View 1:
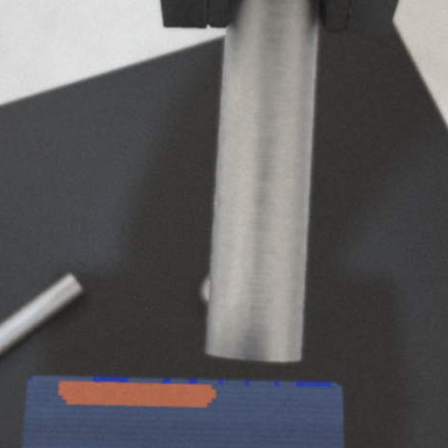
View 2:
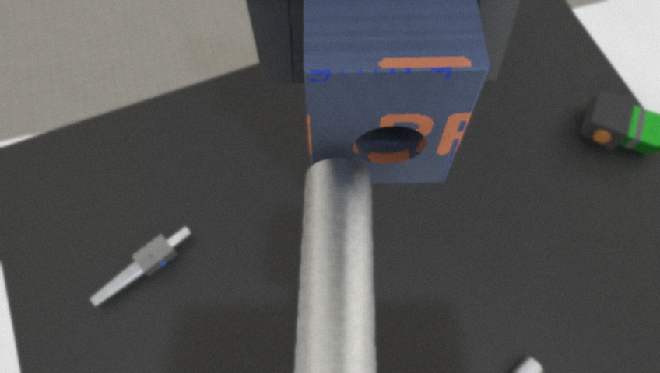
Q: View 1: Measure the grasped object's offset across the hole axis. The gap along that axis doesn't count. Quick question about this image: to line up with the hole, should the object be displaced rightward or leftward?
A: It should be displaced leftward.

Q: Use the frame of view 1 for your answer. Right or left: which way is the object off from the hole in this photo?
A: It's off to the right.

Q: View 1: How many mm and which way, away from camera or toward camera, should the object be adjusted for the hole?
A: 5 mm toward the camera.

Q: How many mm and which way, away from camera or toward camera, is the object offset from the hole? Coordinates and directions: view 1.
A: 5 mm away from the camera.

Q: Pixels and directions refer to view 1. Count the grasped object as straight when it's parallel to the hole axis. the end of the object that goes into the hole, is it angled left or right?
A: left

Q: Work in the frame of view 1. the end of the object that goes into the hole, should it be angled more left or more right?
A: right

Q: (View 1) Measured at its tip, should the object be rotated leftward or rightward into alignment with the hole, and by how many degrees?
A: Rightward, 3°

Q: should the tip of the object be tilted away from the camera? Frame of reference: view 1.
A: no

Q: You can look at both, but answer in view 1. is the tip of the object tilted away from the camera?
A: yes
